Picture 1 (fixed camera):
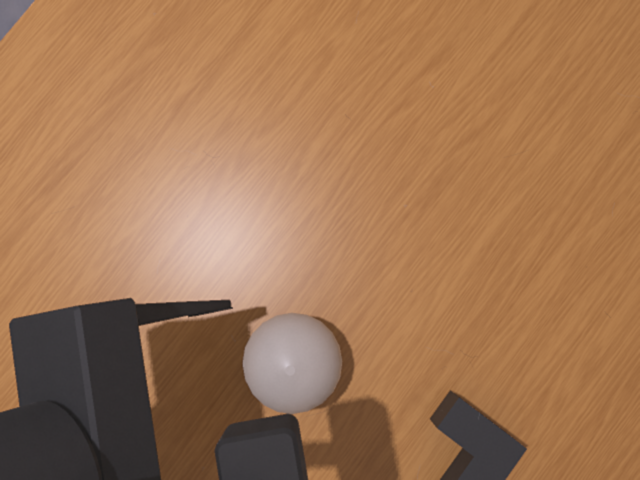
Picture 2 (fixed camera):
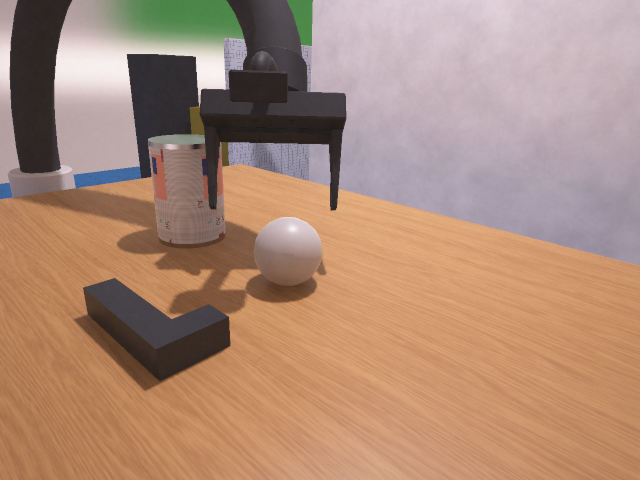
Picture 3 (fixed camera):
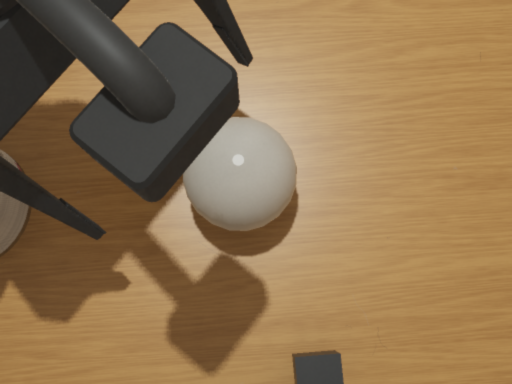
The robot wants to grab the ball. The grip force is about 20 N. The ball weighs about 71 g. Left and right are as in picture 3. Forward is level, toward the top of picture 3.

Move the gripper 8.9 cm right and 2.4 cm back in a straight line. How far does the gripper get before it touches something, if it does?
All the way
